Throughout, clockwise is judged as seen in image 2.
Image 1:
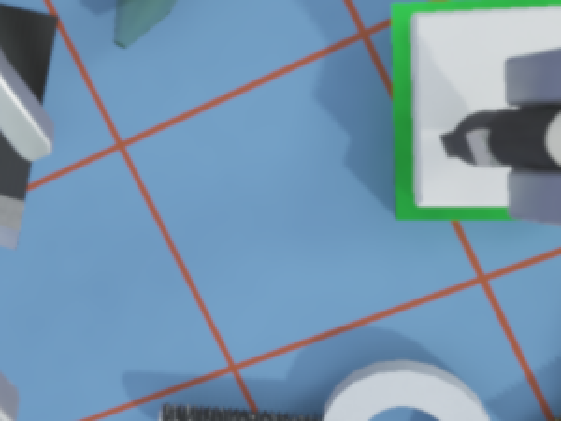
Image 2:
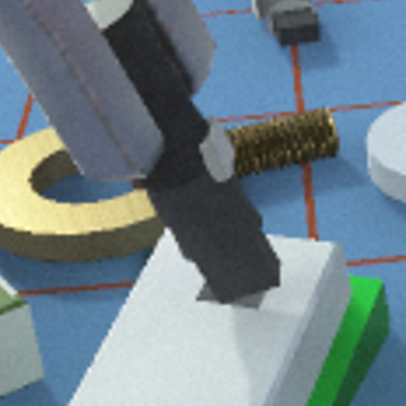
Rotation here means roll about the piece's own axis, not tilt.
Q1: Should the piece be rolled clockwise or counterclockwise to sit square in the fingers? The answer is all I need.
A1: Clockwise
